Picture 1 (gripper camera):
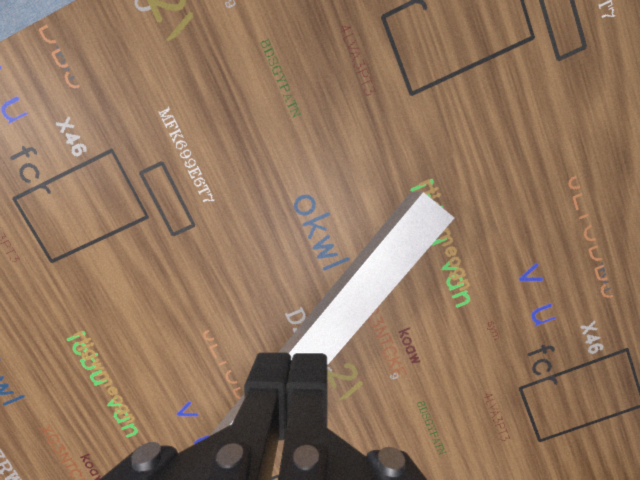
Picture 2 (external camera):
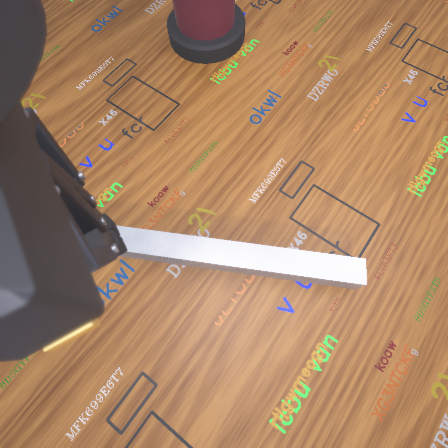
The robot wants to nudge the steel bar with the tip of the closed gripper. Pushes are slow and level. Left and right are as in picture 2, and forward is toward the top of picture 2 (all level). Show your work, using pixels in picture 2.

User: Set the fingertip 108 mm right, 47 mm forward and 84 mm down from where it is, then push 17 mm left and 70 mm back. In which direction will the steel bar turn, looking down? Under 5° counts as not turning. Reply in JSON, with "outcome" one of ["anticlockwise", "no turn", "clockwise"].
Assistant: Center of mass: (206, 253)
Path: (271, 219) to (254, 300)
Looking along the push, its line passes 48 mm left of the center of mass.
Pushing on the left turns it clockwise.
Answer: {"outcome": "clockwise"}
